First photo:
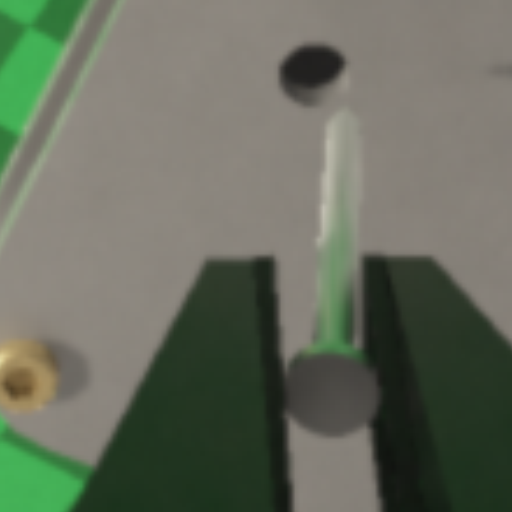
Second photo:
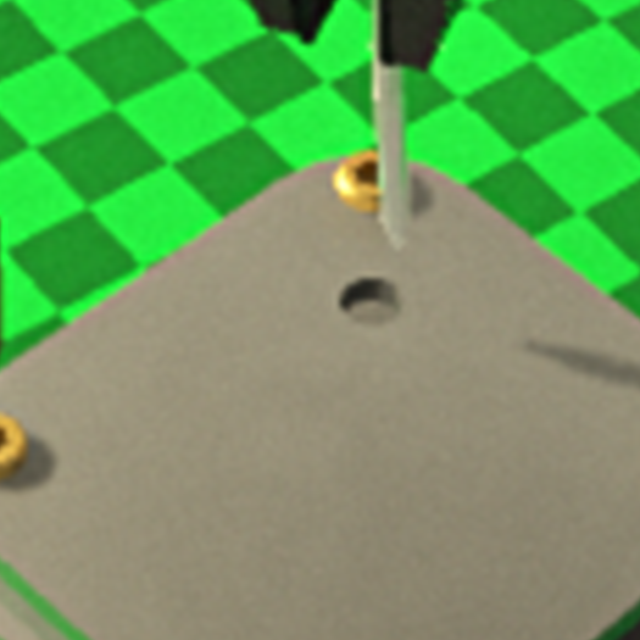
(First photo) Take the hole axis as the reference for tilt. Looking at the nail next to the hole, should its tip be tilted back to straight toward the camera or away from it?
Its tip should be tilted back toward the camera.
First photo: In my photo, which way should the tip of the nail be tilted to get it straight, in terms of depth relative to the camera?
Toward the camera
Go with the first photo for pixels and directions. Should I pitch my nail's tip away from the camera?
No.
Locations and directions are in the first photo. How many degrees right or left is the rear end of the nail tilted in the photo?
5° left.
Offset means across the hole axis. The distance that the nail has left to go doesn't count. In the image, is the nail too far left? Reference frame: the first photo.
No
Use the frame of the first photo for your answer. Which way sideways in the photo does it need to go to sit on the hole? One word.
left
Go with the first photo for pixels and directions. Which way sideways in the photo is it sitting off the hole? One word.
right
